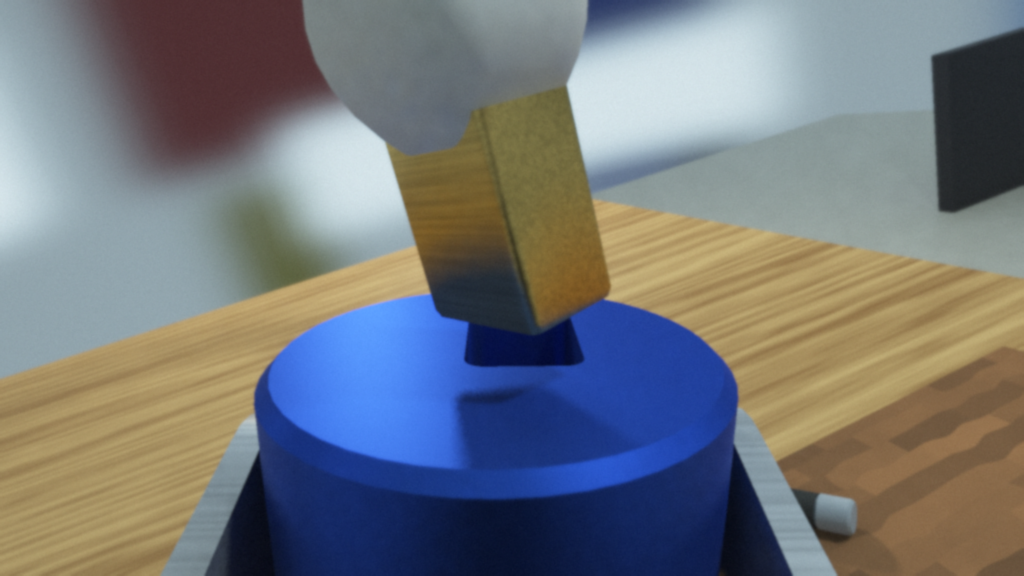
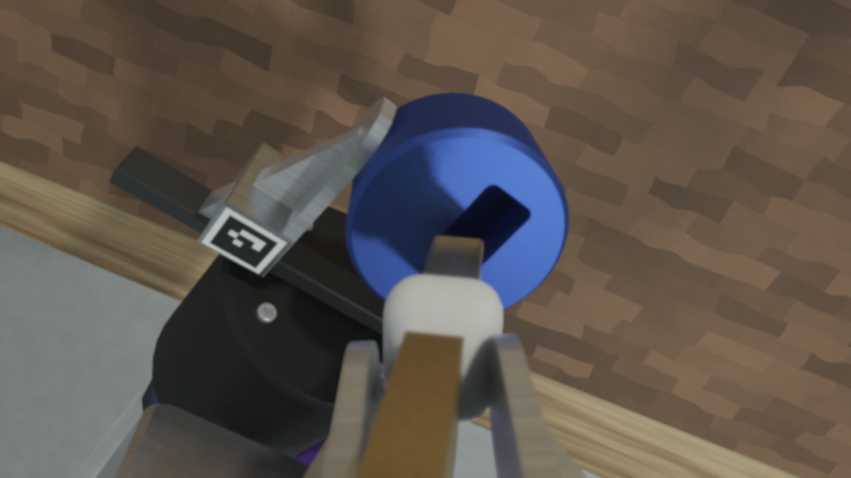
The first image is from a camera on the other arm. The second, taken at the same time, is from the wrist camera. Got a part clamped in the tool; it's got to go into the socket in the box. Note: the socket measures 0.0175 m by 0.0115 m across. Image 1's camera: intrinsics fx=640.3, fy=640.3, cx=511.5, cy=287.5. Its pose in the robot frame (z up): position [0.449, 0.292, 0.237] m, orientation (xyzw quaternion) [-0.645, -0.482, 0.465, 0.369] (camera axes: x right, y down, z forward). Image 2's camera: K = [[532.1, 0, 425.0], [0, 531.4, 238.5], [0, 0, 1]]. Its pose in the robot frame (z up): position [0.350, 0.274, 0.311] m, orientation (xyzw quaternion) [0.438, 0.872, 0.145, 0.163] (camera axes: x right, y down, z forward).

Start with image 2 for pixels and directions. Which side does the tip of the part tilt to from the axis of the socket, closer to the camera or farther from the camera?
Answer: Farther
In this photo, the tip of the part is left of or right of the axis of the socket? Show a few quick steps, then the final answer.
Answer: Tip at (457, 272), socket at (483, 228)
Gap along the axis ≈ 5.8 mm
Pushed straight in, it lands at (454, 255)
Its miss has a component of 34.3 px left
Scale that way ≈ 4.98 px/mm
Offset = 34.3 / 4.98 = 6.9 mm
So: Left
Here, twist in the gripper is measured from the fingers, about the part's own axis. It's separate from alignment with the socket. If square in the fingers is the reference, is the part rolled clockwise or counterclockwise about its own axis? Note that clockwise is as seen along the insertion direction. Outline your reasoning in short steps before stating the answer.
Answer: Across its tip, its midline runs from (434, 270) to (479, 274)
Square in the fingers, that would run from (434, 271) to (479, 272)
So it's rolled about 4° clockwise
So: Clockwise
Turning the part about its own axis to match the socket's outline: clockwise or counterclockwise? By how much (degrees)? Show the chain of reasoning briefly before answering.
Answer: Across its tip, its midline runs from (434, 270) to (479, 274)
Matched to the socket, that would run from (439, 258) to (474, 286)
So it's rolled about 38° counterclockwise
So: 38 degrees clockwise
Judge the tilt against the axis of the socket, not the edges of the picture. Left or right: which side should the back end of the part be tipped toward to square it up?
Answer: Right
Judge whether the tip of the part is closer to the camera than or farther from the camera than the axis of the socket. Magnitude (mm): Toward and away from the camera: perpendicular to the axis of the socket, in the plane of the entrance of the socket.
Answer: 4.9 mm farther
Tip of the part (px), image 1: (520, 305)
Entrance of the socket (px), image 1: (521, 333)
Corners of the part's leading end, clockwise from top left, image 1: (438, 316), (508, 283), (612, 294), (535, 336)
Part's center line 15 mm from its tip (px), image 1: (476, 141)
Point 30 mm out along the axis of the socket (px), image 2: (511, 329)
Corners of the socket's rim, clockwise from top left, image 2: (492, 181), (535, 213), (475, 271), (433, 243)
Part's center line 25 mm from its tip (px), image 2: (442, 343)
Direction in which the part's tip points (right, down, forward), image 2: [0.14, -0.38, 0.91]
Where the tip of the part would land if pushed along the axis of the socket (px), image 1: (520, 365)
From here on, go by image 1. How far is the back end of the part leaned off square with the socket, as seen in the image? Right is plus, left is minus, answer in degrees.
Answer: -14°
